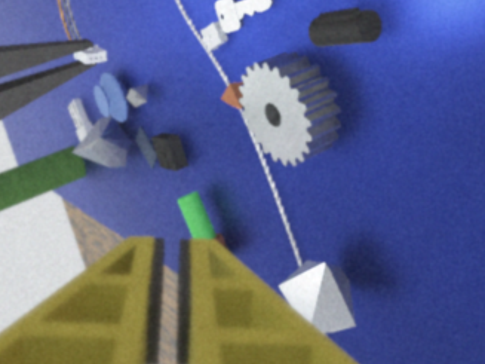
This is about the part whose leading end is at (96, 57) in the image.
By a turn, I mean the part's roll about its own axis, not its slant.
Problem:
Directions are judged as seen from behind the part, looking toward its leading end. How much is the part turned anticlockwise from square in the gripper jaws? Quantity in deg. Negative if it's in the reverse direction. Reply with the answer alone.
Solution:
10
